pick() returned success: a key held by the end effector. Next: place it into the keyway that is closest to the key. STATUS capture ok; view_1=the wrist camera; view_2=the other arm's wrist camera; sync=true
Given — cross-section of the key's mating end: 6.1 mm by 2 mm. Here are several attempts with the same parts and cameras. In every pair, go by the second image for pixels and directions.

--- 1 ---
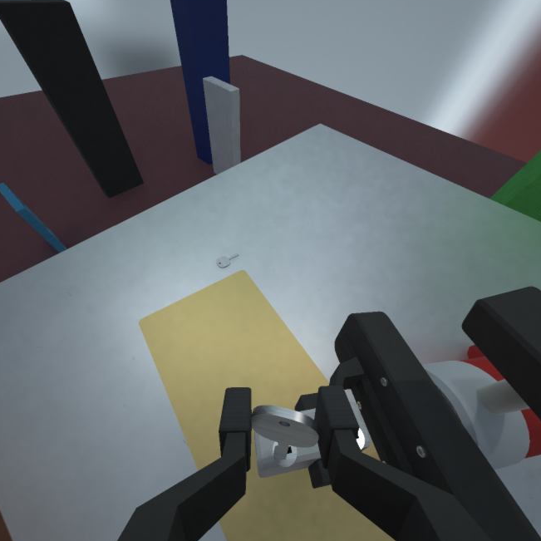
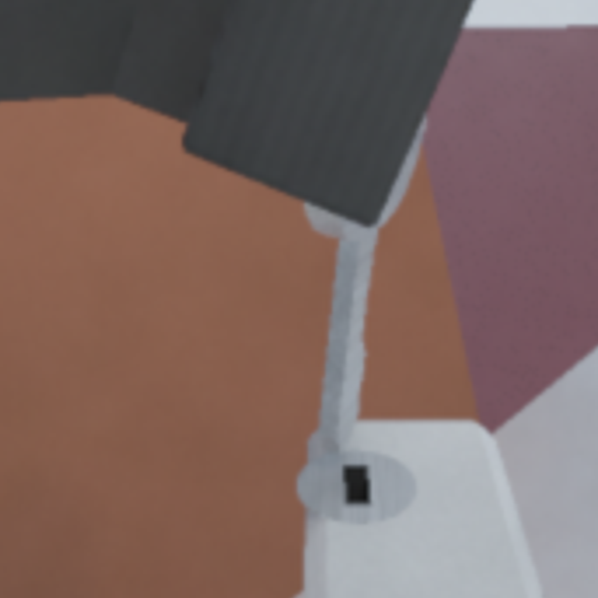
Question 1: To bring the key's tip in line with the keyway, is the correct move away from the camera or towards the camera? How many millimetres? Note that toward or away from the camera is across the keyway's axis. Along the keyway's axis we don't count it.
Towards, 3 mm
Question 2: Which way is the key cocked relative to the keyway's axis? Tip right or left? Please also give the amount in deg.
Left, 5°
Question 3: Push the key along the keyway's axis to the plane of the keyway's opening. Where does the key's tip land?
(335, 466)

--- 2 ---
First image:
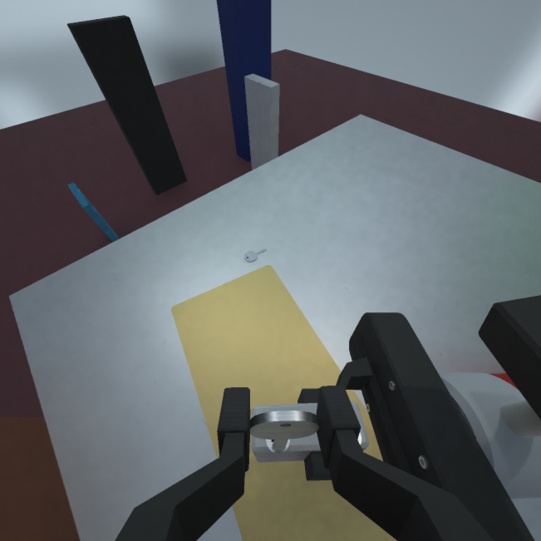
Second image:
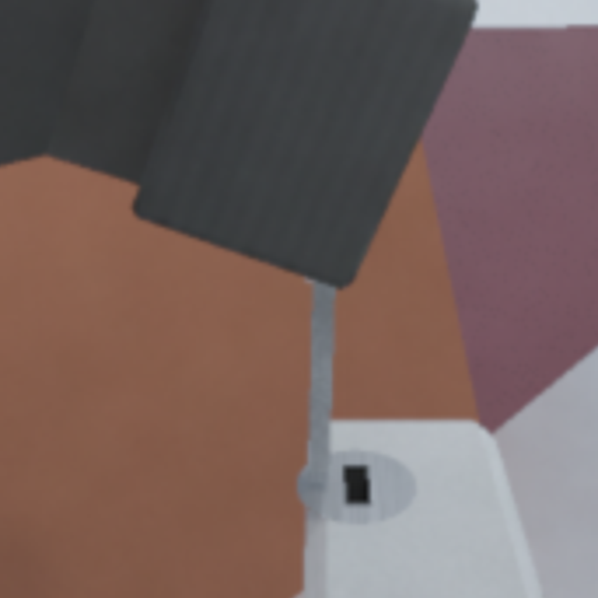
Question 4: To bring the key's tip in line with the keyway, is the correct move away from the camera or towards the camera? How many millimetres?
0 mm
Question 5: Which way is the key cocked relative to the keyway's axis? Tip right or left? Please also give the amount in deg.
Left, 1°
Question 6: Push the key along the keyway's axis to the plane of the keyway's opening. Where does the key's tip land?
(318, 483)

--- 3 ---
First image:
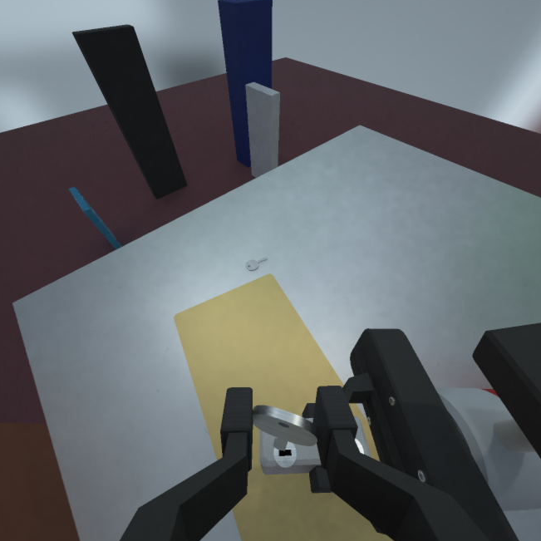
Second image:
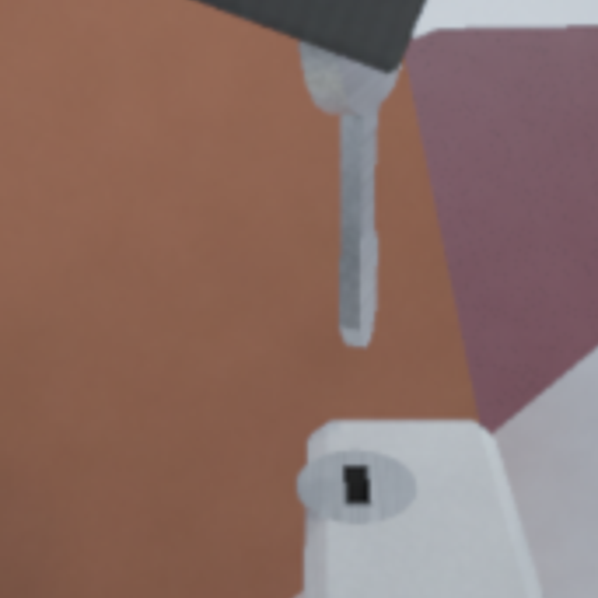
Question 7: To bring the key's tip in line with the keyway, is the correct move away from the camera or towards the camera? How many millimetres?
Towards, 3 mm
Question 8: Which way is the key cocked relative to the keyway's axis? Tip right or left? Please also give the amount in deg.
0°
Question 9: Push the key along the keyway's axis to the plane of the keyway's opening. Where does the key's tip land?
(355, 465)
